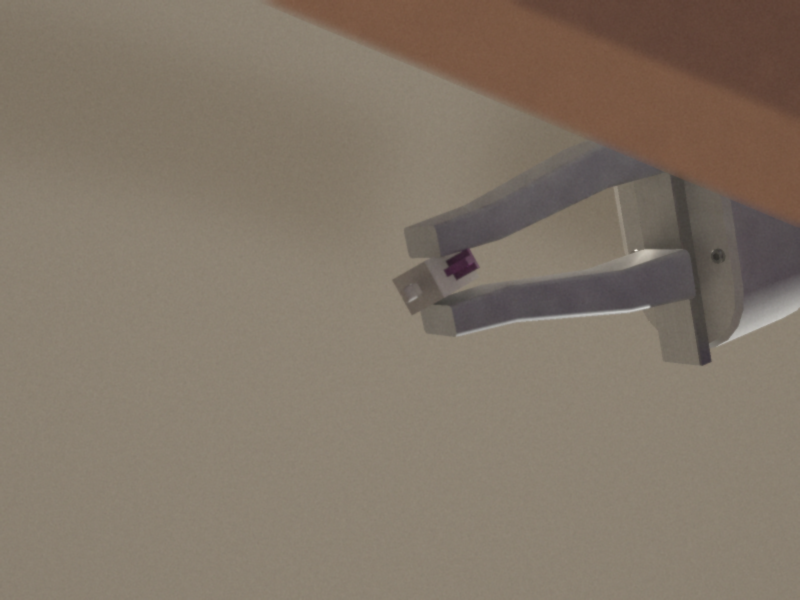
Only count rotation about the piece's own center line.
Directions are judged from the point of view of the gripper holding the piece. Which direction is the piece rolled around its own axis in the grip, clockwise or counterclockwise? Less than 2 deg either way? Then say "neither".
clockwise

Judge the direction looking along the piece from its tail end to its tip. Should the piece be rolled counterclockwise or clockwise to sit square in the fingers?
counterclockwise
